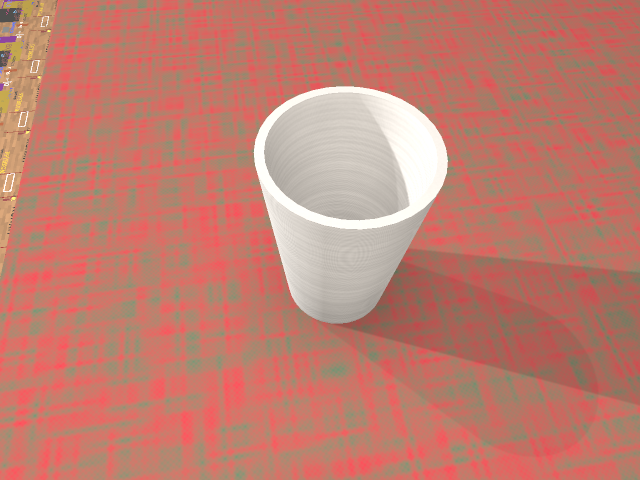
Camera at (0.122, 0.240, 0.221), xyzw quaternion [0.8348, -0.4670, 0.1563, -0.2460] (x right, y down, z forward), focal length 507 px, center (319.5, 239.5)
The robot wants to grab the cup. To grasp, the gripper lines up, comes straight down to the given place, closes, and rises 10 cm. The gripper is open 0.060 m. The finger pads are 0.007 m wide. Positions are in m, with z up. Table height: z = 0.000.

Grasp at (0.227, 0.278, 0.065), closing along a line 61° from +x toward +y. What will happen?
It's held firmly, and lifts cleanly.

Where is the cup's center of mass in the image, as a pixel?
(341, 228)
